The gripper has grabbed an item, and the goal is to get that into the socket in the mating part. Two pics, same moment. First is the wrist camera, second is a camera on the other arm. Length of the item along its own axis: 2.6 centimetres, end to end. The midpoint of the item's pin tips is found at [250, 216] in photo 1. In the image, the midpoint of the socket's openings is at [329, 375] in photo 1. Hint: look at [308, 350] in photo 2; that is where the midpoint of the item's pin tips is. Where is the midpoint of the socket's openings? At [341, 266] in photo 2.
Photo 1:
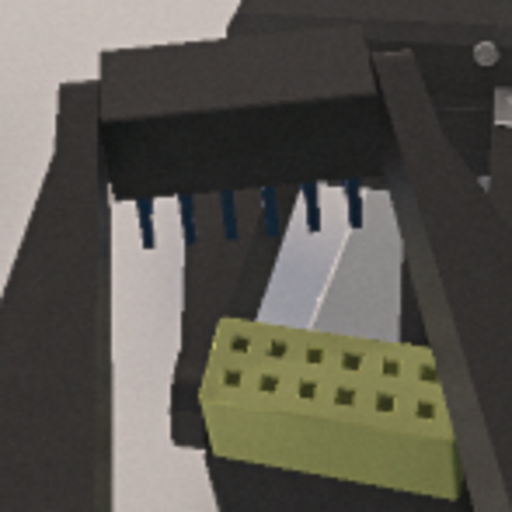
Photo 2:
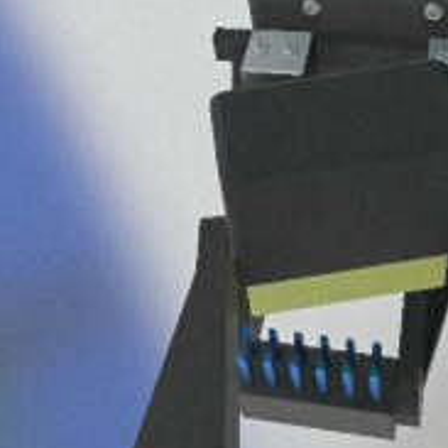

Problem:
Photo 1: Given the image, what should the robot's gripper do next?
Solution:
Tilt the item's back end 4 degrees left, pivoting on its leading end. Roll it 18 degrees clockwise, as seen from its back end. Shift the item 0.61 cm right and 0.38 cm toward the camera. Then slide it straight in.
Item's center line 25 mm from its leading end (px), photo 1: [234, 73]
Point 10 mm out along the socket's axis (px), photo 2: [342, 293]
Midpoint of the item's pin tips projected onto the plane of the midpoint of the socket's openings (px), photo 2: [303, 280]
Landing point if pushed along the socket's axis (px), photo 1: [279, 357]
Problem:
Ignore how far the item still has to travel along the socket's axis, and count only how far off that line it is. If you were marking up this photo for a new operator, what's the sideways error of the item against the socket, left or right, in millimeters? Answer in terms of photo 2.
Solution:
Left, 6.7 mm
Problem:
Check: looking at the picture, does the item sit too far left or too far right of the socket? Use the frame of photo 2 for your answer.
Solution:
Too far left
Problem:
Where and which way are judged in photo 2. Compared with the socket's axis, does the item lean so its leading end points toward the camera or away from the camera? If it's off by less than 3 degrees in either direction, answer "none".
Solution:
none
